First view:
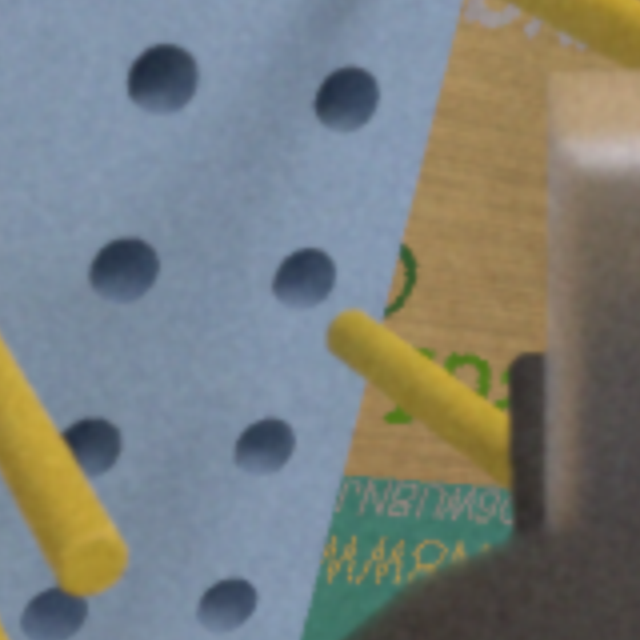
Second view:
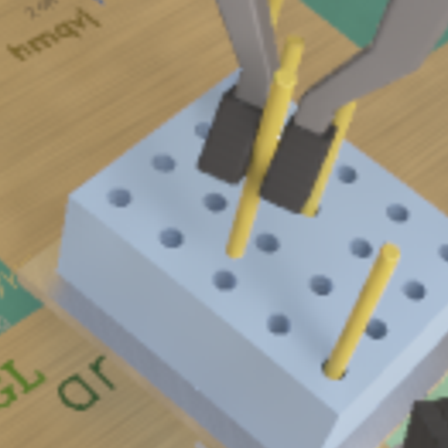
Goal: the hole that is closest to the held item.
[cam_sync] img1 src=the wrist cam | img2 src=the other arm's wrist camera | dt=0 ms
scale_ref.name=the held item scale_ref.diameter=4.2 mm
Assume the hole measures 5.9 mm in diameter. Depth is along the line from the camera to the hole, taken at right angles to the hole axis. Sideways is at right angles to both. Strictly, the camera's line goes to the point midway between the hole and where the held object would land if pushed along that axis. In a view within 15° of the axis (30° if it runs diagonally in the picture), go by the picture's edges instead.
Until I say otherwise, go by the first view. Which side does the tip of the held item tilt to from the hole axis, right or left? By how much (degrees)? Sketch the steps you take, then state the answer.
Tip at (345, 331)
20 mm back along its center line: (490, 440)
If it were straight, that would be at (462, 450)
The difference has a component of 27.6 px right
At about 14.03 px/mm, that's 27.6 / 14.03 = 2.0 mm
Its tail end leans asin(2.0 / 20) = 6° that way, so its tip points left
So: Left, 6 deg
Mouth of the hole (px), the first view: (304, 279)
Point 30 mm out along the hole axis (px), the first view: (470, 447)
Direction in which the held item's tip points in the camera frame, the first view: [-0.57, -0.35, 0.75]
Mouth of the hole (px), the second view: (224, 280)
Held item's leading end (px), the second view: (234, 251)
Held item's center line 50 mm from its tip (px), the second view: (274, 116)
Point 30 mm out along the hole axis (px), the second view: (251, 196)
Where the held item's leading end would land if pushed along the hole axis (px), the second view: (225, 278)
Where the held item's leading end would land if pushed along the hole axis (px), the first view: (296, 281)
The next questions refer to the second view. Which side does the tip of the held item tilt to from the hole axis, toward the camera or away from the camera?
Away
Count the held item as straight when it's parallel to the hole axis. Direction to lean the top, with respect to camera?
Away from the camera.
